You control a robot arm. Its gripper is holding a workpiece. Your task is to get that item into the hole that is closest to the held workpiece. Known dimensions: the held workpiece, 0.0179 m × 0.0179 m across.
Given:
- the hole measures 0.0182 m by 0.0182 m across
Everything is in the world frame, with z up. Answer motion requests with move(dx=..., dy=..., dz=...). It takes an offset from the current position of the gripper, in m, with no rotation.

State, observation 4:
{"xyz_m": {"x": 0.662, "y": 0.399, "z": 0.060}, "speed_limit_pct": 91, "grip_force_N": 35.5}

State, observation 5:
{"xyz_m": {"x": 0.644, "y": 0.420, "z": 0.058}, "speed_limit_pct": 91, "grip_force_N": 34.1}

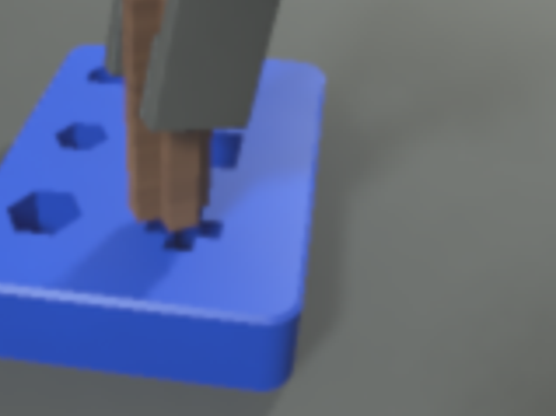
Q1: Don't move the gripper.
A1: move(dx=0.000, dy=0.000, dz=0.000)
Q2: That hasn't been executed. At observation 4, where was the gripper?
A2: {"x": 0.662, "y": 0.399, "z": 0.060}
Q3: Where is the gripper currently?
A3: {"x": 0.644, "y": 0.420, "z": 0.058}
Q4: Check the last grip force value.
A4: 34.1 N
